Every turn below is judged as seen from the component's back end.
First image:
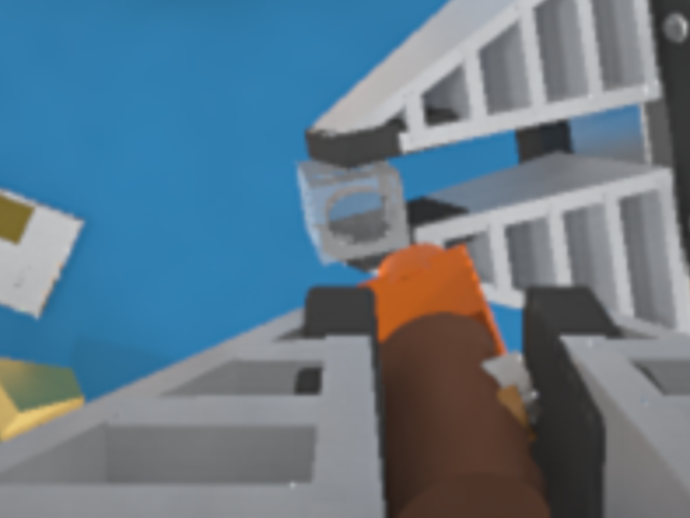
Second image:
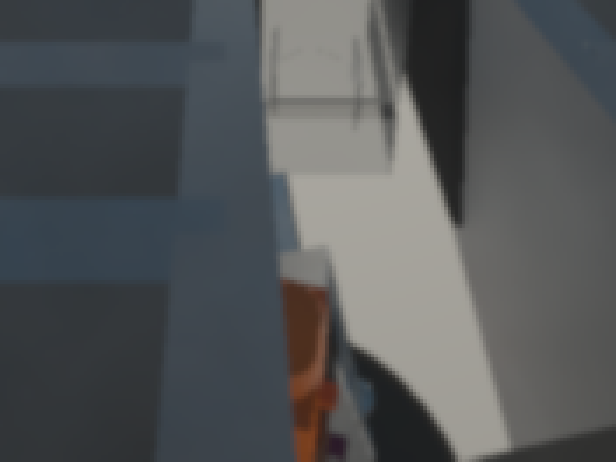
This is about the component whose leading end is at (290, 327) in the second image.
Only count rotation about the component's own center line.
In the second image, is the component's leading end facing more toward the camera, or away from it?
Toward
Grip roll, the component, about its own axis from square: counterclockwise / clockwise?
Counterclockwise
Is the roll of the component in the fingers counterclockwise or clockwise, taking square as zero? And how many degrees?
22° counterclockwise
